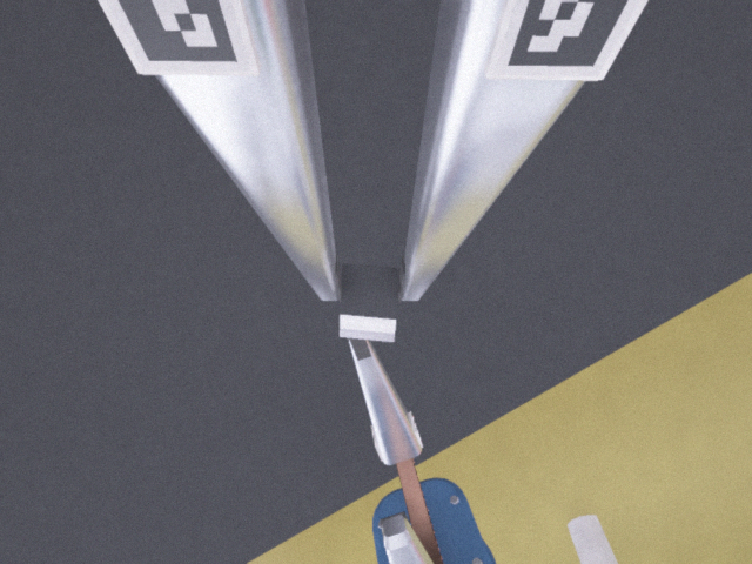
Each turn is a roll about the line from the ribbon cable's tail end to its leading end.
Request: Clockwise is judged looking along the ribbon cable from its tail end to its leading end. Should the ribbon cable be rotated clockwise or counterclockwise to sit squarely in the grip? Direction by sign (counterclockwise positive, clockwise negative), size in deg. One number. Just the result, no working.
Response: 5.9

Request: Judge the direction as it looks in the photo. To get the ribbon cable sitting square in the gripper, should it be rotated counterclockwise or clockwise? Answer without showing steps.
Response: counterclockwise

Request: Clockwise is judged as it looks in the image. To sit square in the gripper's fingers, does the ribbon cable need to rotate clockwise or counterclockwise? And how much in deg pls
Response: counterclockwise, 5.9 degrees
